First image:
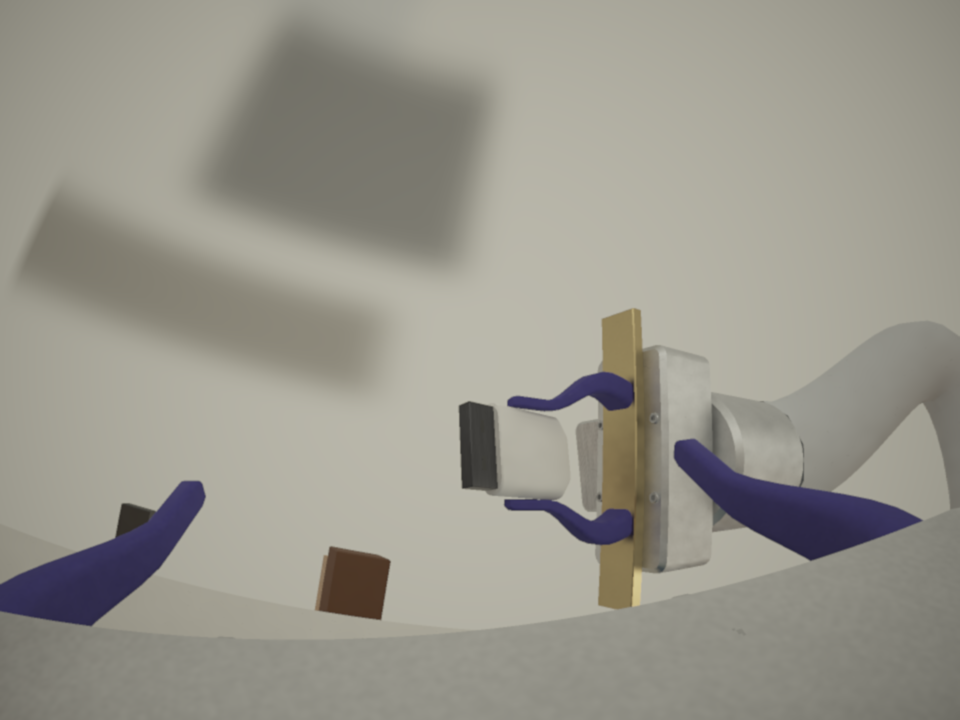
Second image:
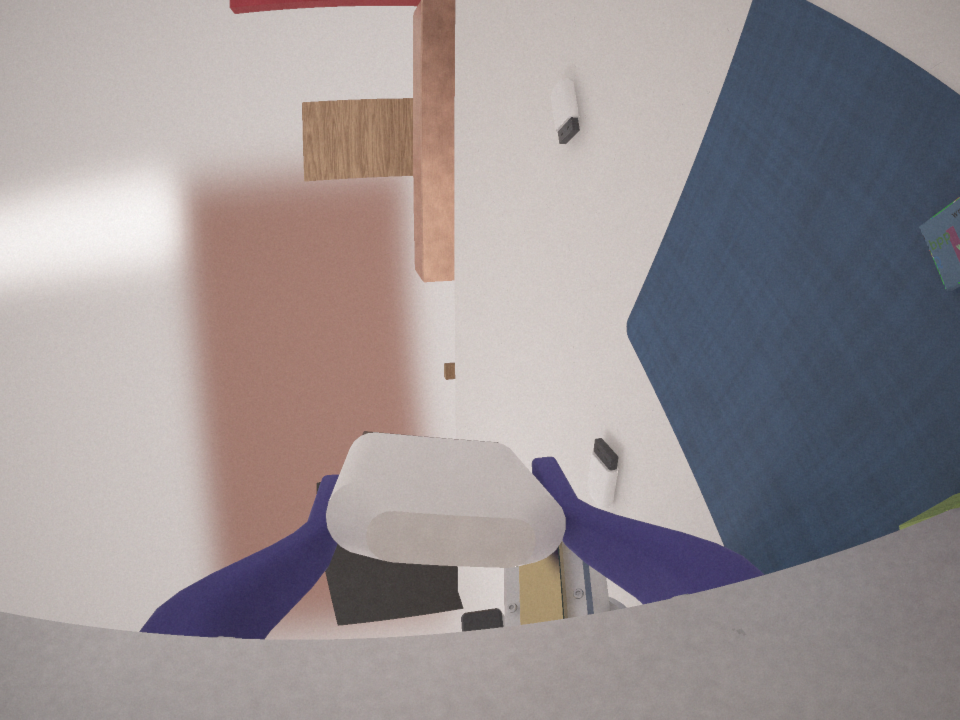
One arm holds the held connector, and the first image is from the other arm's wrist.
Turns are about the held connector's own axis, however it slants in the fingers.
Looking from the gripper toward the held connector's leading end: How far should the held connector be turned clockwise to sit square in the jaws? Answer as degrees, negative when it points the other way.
-10
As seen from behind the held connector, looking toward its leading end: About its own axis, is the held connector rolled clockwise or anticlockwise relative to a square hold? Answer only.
Clockwise
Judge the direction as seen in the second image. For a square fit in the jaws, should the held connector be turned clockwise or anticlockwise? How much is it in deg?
10 degrees anticlockwise
